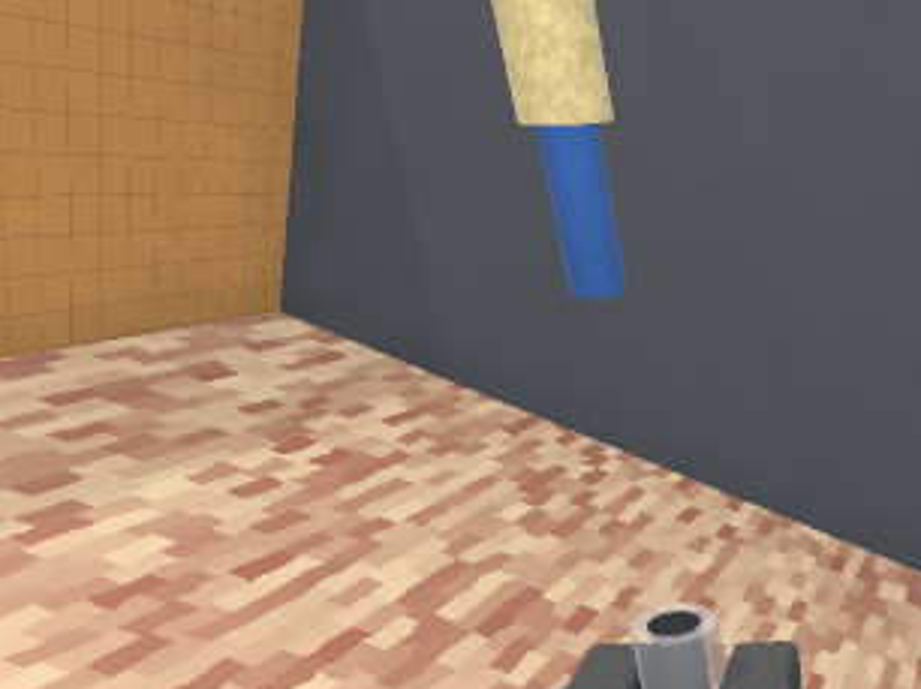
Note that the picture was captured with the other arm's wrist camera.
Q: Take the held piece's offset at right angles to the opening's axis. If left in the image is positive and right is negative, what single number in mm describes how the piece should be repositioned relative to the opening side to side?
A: -1.2 mm
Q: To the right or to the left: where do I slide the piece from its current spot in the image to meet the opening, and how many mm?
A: To the right, 1.2 mm
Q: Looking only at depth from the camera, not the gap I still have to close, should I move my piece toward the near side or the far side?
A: Toward the far side.
